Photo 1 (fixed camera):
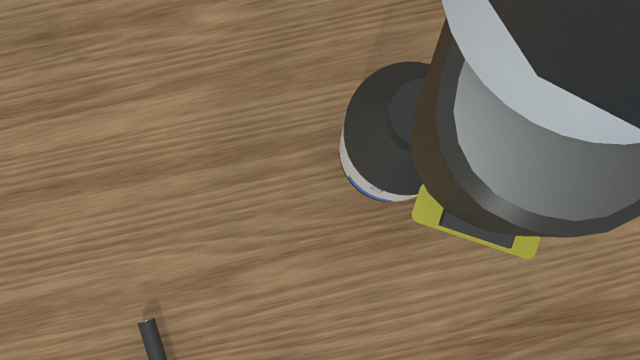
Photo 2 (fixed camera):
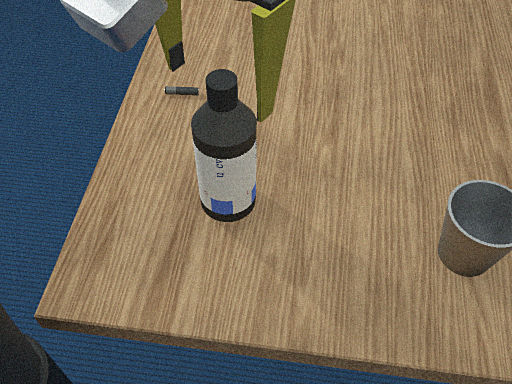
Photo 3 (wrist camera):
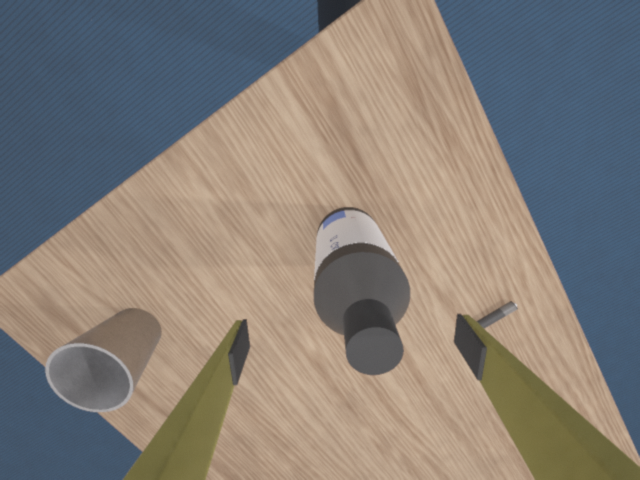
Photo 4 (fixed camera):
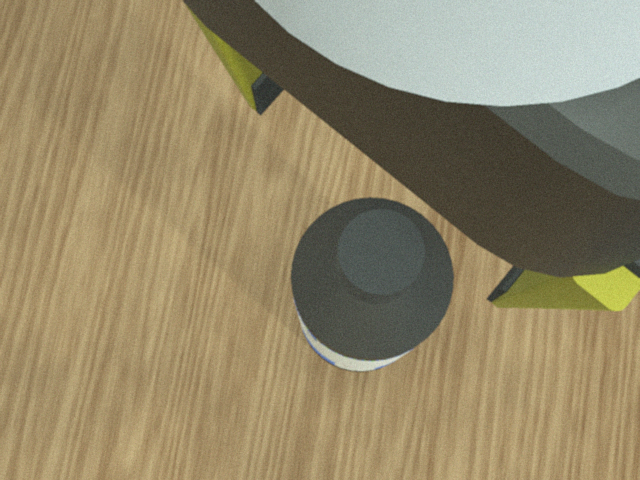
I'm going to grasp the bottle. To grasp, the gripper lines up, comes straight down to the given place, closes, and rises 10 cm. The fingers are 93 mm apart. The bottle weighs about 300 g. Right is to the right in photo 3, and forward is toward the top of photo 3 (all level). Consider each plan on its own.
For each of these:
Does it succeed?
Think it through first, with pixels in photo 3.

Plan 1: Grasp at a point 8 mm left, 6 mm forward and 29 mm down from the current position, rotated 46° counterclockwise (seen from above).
Open fingertips: (275, 341) and (394, 226)
Their height above the table: 151 mm
Way in: clear.
Between the pads: nothing. They close 8 mm to the side of it.
Answer: No

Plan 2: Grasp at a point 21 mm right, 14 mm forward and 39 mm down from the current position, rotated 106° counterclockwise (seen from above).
Open fingertips: (361, 187) and (404, 334)
Their height above the table: 142 mm
Way in: clear.
The fingers overlap it by 34 mm from their tips.
They meet a corner or a slope.
That's too steep for friction to hold.
Answer: No

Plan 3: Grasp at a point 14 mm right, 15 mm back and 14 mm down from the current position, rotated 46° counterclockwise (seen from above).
Open fingertips: (314, 392) and (445, 279)
Their height above the table: 167 mm
Way in: clear.
The fingers overlap it by 9 mm from their tips.
Width at the pads: 27 mm
Once gripped, the pads press on it head-on.
Weight: about 300 g
Center of mass: (354, 265), 2 mm horizontally from the middle of where it's gripped
The pads can hold that.
Answer: Yes

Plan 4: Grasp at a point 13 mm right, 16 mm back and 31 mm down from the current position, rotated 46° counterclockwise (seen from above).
Open fingertips: (312, 370) and (431, 265)
Their height above the table: 150 mm
Way in: clear.
The fingers overlap it by 26 mm from their tips.
Width at the pads: 27 mm
Once gripped, the pads press on it head-on.
Weight: about 300 g
Center of mass: (354, 265), 1 mm horizontally from the middle of where it's gripped
The pads can hold that.
Answer: Yes

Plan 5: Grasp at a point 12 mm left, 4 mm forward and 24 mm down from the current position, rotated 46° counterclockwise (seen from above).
Open fingertips: (268, 350) and (389, 234)
Their height above the table: 156 mm
Way in: clear.
Between the pads: nothing. They close 9 mm to the side of it.
Answer: No

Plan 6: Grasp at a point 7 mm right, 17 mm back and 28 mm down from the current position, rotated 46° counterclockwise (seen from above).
Open fingertips: (302, 375) and (421, 269)
Their height above the table: 153 mm
Way in: clear.
The fingers overlap it by 23 mm from their tips.
Width at the pads: 28 mm
Once gripped, the pads press on it head-on.
Weight: about 300 g
Center of mass: (354, 265), 4 mm horizontally from the middle of where it's gripped
The pads can hold that.
Answer: Yes

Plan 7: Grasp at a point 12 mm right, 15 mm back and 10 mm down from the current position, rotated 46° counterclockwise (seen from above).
Open fingertips: (309, 397) and (443, 282)
Their height above the table: 170 mm
Way in: clear.
The fingers overlap it by 6 mm from their tips.
Width at the pads: 27 mm
Once gripped, the pads press on it head-on.
Weight: about 300 g
Center of mass: (354, 265), 1 mm horizontally from the middle of where it's gripped
The pads can hold that.
Answer: Yes

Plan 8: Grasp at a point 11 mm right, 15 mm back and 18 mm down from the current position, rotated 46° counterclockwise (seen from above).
Open fingertips: (310, 385) and (437, 275)
Their height above the table: 162 mm
Way in: clear.
The fingers overlap it by 14 mm from their tips.
Width at the pads: 27 mm
Once gripped, the pads press on it head-on.
Weight: about 300 g
Center of mass: (354, 265), 1 mm horizontally from the middle of where it's gripped
The pads can hold that.
Answer: Yes
